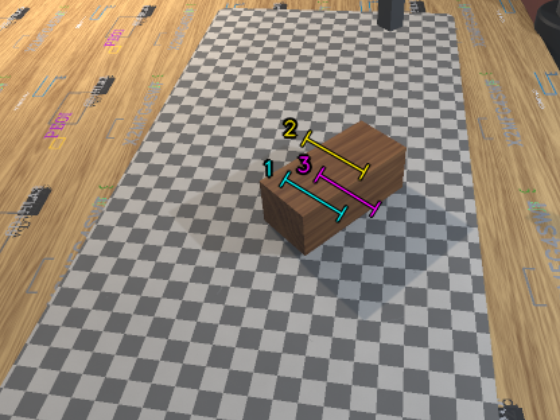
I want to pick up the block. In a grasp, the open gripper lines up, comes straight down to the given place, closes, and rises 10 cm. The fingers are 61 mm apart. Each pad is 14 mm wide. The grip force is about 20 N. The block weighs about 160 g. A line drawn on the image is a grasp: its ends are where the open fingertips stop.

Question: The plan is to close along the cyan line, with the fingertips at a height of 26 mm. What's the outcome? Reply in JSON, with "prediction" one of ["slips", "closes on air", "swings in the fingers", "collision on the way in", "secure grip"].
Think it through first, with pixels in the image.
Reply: Open fingertips: (285, 179) and (341, 213)
Way in: clear.
The fingers overlap it by 19 mm from their tips.
Width at the pads: 53 mm
Once gripped, the pads press on it about 5° from head-on.
Weight: about 160 g
Center of mass: (334, 184), 25 mm horizontally from the middle of where it's gripped
The pads can hold that.
Answer: {"prediction": "secure grip"}
